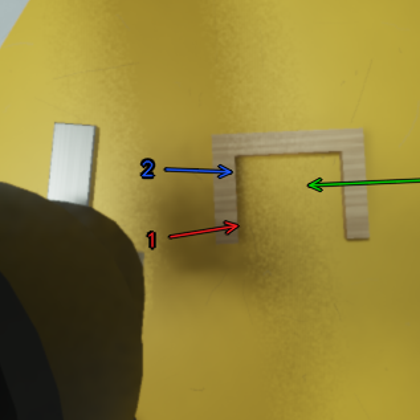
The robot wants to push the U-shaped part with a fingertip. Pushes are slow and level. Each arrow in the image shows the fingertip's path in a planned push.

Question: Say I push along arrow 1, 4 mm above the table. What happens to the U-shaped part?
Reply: It slides, and turns counterclockwise by about 5° (seen from above).
